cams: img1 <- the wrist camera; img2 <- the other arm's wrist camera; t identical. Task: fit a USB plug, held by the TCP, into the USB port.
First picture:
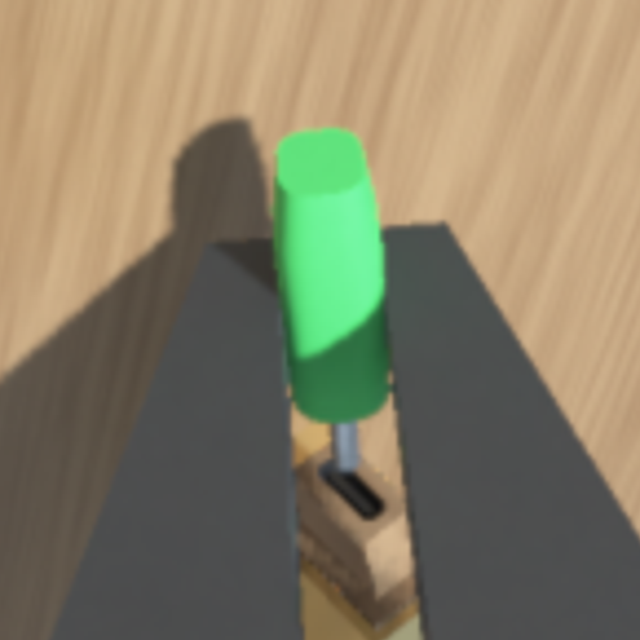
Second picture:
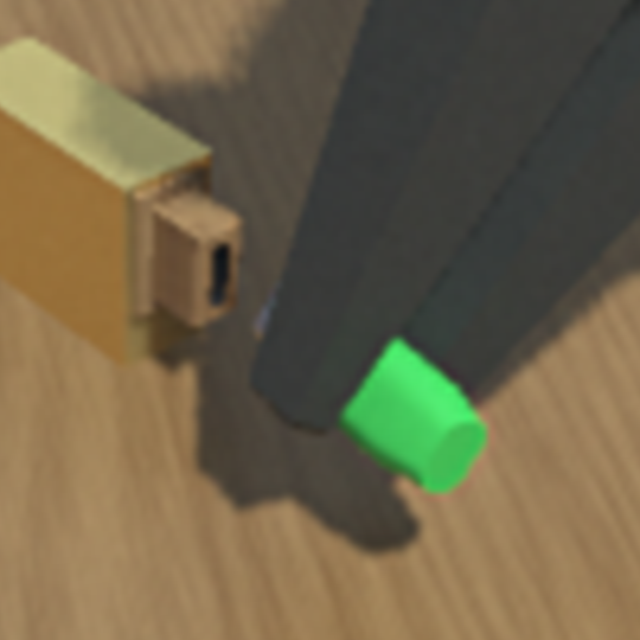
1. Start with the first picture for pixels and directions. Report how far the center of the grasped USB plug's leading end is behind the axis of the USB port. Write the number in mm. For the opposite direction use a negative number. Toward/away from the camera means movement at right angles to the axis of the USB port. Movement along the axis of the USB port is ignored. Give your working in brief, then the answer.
The first picture: tip at (344, 437), USB port at (351, 488)
The second picture: tip at (274, 302), USB port at (219, 275)
Let g be the gap along the axis, d the offset away from the first picture's camera, and s the offset to the right in the first picture
s ≈ 0.6 mm
In the first picture it looks 4.5 mm out along the axis: 0.6 g + 0.8 d = 4.5
In the second picture it looks -0.9 mm across the axis (down is positive): 0.94 d + 0.34 s = -0.9
Solving: g = 9.1 mm, d = -1.2 mm
=> -1.2
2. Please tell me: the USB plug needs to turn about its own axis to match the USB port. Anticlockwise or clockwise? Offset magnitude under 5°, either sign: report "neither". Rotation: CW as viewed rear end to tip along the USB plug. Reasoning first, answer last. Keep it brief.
Across its tip, its midline runs from (330, 438) to (358, 435)
Matched to the USB port, that would run from (333, 444) to (355, 430)
So it's rolled about 34° clockwise
=> anticlockwise
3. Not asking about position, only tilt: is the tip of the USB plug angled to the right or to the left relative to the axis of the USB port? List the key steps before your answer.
Tip at (344, 437)
30 mm back along its center line: (321, 173)
If it were straight, that would be at (282, 196)
The difference has a component of 43.1 px to the right
At about 12.89 px/mm, that's 43.1 / 12.89 = 3.3 mm
Its rear end leans asin(3.3 / 30) = 6° that way, so its tip points to the left
=> left
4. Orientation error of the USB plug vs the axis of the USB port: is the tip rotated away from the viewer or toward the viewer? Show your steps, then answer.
If it were straight, the USB plug would be seen about 39° from end-on
It's seen about 42° from end-on
Its rear end leans 42 - 39 = 3° away from the viewer, so its tip points toward the viewer
=> toward
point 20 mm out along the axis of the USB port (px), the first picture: (314, 348)
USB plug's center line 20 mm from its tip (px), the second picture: (385, 398)
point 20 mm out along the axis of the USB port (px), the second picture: (343, 359)
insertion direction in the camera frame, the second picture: [-0.63, -0.49, 0.60]
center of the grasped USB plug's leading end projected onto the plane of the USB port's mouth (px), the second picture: (219, 265)
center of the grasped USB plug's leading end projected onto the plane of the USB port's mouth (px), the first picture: (360, 497)
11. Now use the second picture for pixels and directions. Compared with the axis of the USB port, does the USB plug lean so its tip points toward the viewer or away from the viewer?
away
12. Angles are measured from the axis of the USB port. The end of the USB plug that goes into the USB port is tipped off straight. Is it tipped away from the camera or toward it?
away
